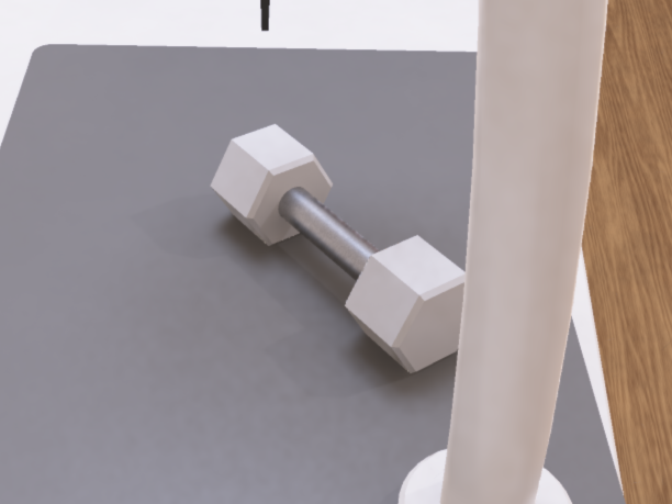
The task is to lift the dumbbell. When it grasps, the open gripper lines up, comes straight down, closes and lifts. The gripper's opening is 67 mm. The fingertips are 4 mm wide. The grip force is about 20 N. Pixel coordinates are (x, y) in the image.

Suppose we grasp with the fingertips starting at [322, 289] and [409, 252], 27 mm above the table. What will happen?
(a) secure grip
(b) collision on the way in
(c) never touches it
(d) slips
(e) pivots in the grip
e
